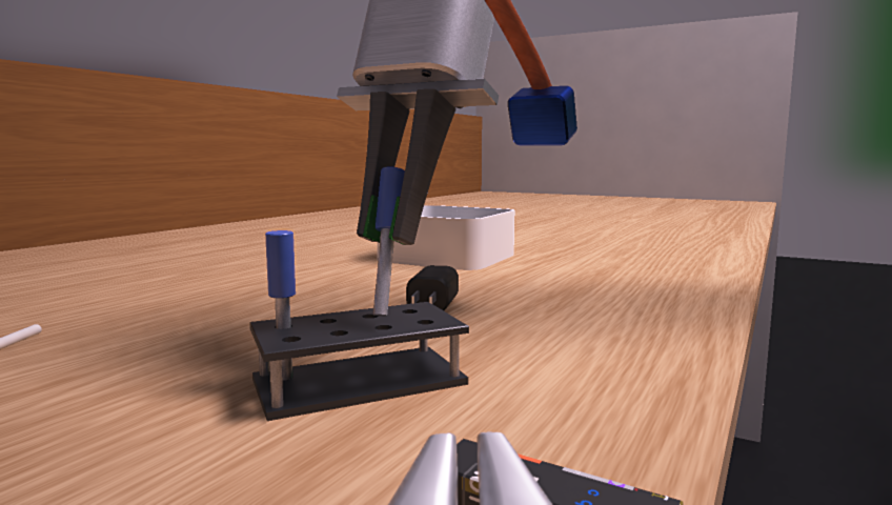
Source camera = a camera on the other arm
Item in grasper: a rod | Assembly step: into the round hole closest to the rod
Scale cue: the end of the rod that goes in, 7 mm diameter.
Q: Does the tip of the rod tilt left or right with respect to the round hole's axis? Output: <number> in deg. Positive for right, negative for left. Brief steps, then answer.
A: Tip at x=379, y=315
50 mm back along its center line: x=389, y=215
If it were straight, that would be at x=378, y=212
The difference has a component of 11.7 px right
At about 2.07 px/mm, that's 11.7 / 2.07 = 5.7 mm
Its tail end leans asin(5.7 / 50) = 7° that way, so its tip points left
So: -7

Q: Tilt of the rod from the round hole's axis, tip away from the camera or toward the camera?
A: Toward
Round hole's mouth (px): x=383, y=327
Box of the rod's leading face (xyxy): [373, 314, 386, 316]
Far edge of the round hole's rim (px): x=383, y=324
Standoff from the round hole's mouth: 6.8 mm
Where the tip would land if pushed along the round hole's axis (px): x=380, y=329
